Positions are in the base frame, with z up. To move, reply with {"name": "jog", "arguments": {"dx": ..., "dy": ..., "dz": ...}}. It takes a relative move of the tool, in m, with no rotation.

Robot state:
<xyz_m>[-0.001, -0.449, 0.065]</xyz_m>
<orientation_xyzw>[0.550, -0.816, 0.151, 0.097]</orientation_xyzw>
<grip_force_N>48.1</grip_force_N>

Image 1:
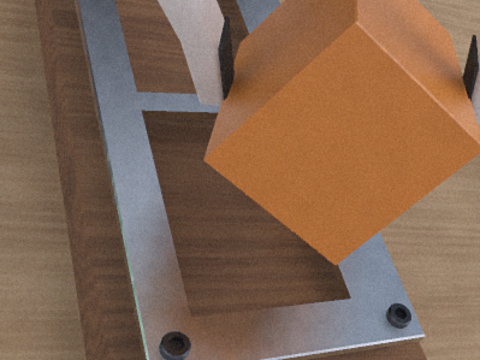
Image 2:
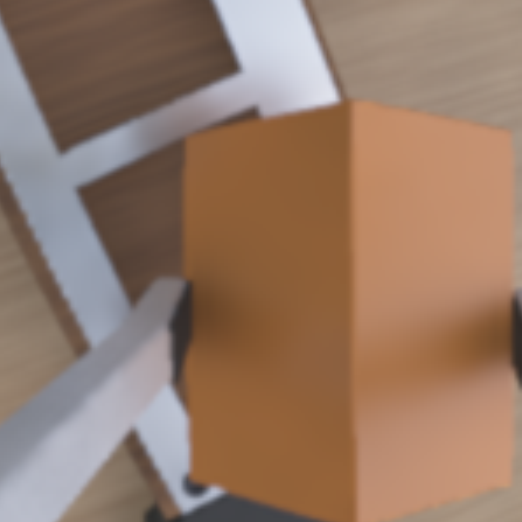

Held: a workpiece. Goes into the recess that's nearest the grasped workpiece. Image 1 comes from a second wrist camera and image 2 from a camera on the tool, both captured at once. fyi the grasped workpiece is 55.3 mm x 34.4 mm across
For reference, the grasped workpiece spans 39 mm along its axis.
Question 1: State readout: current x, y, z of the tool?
[-0.001, -0.449, 0.065]
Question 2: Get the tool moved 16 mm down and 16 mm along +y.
{"name": "jog", "arguments": {"dx": 0.000, "dy": 0.016, "dz": -0.016}}
